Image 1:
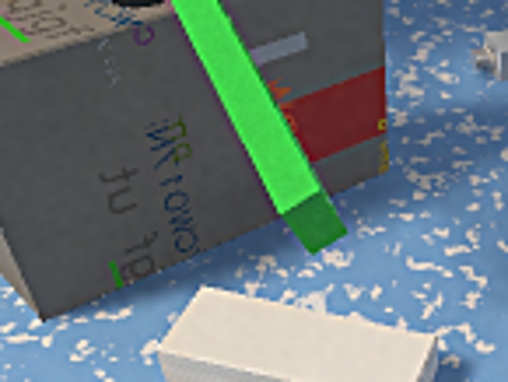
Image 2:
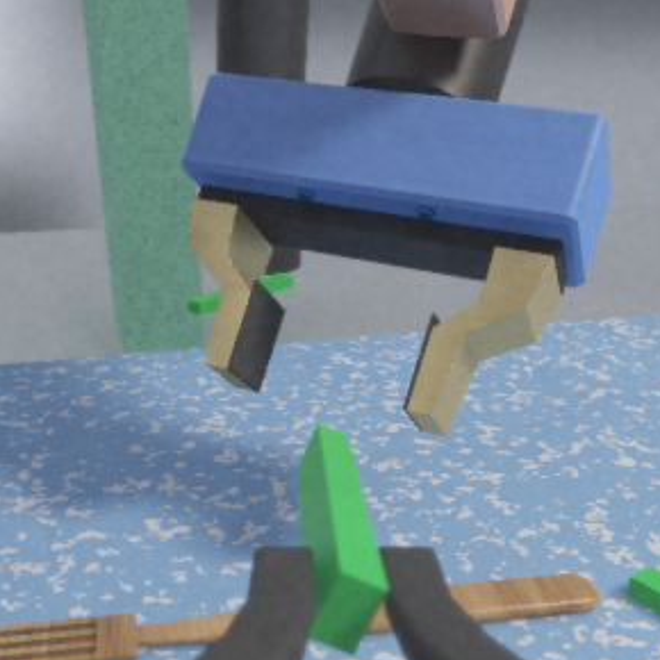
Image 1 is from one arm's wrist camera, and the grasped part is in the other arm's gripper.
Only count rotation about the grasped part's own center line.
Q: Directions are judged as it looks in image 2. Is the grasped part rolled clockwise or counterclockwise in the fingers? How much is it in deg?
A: 25° clockwise
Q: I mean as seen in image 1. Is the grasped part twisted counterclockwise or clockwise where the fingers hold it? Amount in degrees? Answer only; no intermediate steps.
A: 25° counterclockwise
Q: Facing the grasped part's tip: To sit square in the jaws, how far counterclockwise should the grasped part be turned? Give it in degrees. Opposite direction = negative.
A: -25
